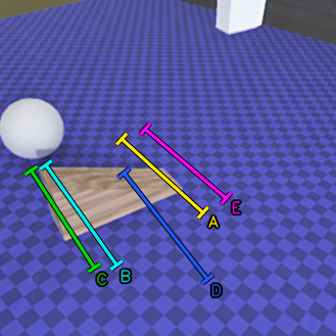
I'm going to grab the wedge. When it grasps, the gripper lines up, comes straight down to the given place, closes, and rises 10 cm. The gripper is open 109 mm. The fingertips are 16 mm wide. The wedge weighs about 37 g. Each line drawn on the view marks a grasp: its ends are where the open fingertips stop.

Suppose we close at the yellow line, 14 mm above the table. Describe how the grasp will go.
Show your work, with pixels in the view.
Open fingertips: [121, 138] and [202, 212]
Way in: clear.
Between the pads: nothing. They close 2 mm short of it.
Answer: The fingers miss it, and close on air.
